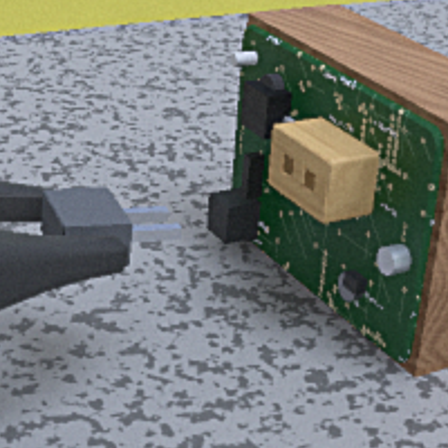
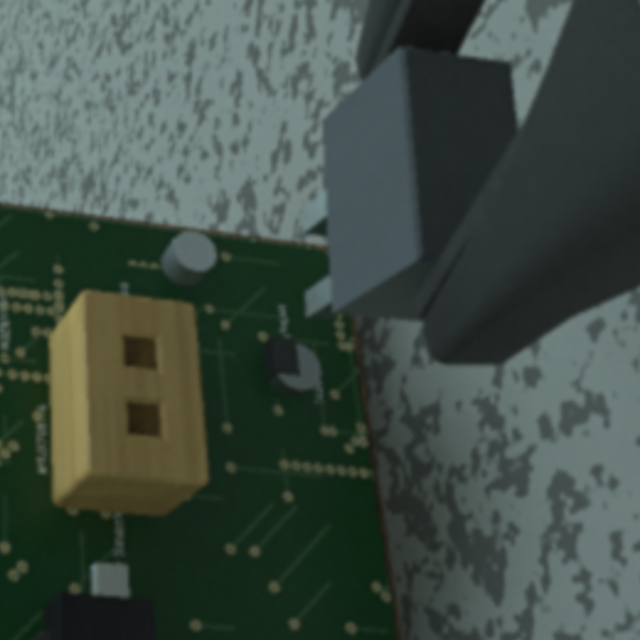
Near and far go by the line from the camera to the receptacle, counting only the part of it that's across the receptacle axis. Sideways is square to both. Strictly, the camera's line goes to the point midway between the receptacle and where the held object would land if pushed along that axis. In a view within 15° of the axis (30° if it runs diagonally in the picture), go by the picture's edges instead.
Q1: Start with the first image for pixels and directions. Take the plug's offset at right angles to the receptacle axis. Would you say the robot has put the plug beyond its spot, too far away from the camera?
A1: Yes

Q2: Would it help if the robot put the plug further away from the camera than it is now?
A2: No

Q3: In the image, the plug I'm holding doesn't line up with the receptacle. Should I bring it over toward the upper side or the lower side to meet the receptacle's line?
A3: upper

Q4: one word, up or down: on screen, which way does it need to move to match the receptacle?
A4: up

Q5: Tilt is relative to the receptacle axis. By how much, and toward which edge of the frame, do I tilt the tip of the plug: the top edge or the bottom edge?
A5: 7° toward the top edge

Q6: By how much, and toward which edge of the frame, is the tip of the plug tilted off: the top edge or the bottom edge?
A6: 7° toward the bottom edge

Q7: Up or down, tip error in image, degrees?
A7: Down 7°

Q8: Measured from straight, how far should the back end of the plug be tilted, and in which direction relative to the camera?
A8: 7°, toward the camera
